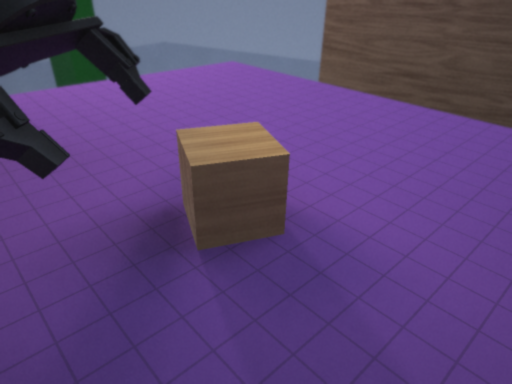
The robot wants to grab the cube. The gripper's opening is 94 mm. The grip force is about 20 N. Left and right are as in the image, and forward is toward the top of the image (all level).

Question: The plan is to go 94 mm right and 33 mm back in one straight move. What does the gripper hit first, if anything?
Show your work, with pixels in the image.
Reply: Path of the gripper's tip: (110, 125) to (286, 152)
Height above the table: 42 mm to 42 mm
Nothing is in the way.
Answer: Nothing
